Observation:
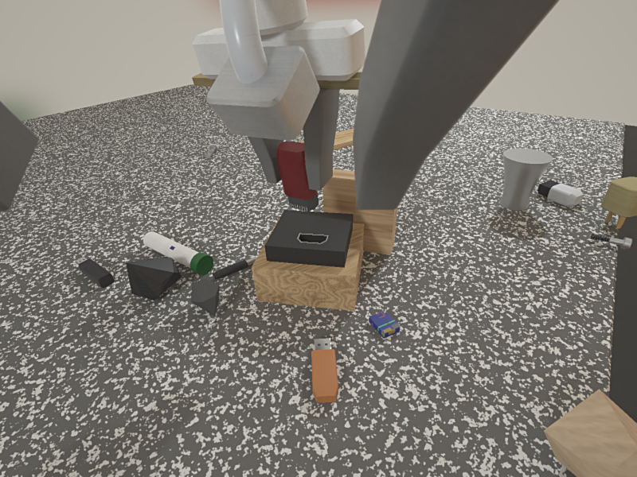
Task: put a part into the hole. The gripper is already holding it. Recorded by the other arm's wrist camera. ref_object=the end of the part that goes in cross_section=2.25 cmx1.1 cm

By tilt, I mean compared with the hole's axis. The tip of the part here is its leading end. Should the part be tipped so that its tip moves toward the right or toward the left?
Its tip should move toward the left.
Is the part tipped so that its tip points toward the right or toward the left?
Its tip points toward the right.
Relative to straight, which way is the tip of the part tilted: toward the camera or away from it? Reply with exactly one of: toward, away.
away
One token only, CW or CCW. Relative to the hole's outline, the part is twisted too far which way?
CW
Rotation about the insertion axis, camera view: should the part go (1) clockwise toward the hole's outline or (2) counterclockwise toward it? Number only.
2
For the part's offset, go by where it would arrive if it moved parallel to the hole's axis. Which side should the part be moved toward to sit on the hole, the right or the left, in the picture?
right
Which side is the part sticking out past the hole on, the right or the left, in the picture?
left
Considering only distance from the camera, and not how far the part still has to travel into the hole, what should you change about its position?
Move it farther from the camera
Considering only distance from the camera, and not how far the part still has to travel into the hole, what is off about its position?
It is too close to the camera
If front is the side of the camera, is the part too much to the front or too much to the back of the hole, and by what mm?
Too much to the front, 4.4 mm.
